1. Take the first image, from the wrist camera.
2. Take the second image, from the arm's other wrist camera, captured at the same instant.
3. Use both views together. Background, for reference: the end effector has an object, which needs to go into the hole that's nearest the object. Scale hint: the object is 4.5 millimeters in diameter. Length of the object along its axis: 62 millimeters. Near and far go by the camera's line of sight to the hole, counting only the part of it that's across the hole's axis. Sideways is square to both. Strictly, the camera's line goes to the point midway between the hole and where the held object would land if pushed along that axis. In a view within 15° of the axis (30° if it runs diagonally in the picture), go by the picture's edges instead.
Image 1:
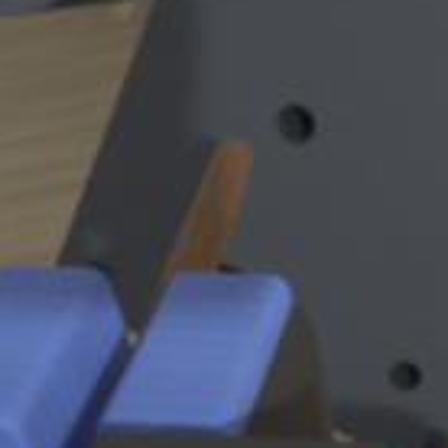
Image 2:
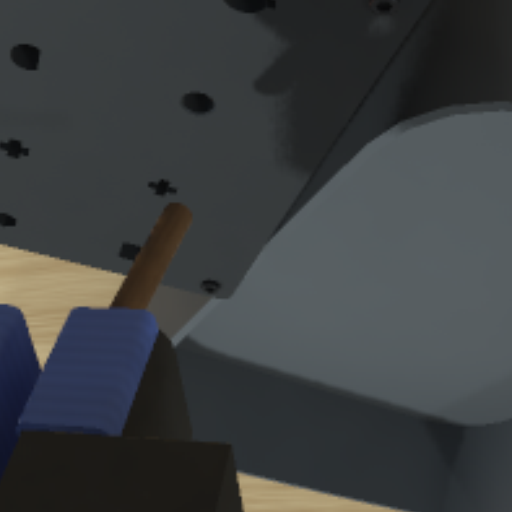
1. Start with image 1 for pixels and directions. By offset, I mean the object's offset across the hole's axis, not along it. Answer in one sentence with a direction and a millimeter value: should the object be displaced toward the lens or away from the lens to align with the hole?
It should be displaced 0.8 mm toward the lens.
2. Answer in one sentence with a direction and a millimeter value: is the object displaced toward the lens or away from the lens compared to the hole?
It is displaced 0.8 mm away from the lens.
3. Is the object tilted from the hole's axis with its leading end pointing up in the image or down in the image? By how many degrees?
Up, 20°
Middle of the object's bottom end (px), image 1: x=235, y=155
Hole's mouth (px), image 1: x=295, y=124
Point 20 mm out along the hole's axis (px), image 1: x=244, y=152
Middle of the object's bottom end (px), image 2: x=178, y=213
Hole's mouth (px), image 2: x=197, y=104
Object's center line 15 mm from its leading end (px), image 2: x=142, y=281
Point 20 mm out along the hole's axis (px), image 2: x=175, y=208
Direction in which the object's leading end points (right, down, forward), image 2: [0.19, -0.69, 0.70]
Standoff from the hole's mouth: 21.1 mm
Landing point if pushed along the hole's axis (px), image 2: x=202, y=103
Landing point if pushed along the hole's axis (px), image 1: x=289, y=126
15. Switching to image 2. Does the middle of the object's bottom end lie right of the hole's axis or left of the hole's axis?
Right
